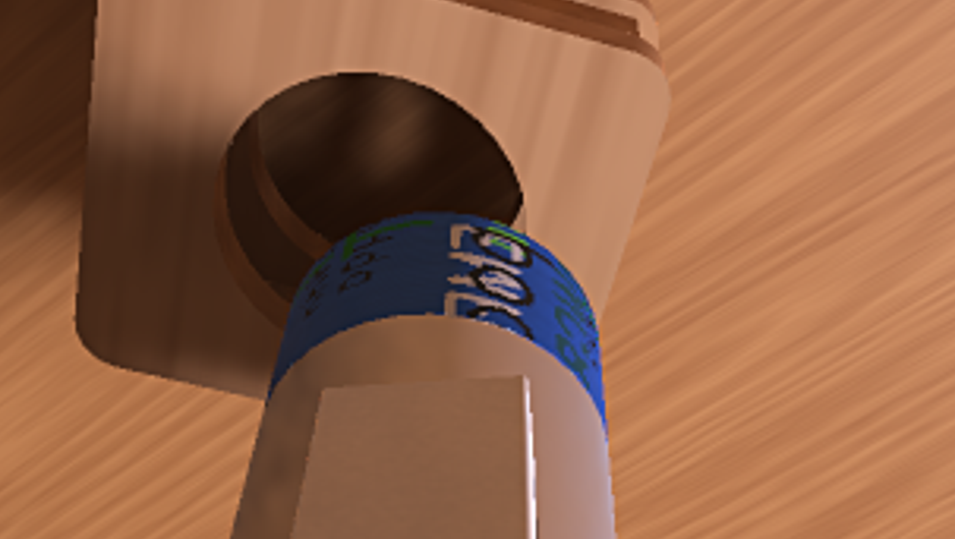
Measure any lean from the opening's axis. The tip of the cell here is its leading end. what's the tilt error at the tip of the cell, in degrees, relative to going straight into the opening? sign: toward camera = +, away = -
+2.7°
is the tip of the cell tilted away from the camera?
no
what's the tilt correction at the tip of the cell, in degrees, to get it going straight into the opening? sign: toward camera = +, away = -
-2.7°
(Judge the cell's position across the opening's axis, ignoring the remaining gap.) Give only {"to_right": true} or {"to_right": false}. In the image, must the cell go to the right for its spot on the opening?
{"to_right": false}
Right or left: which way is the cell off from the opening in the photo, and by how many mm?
Right, 10.3 mm
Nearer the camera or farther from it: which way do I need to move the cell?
Nearer the camera.
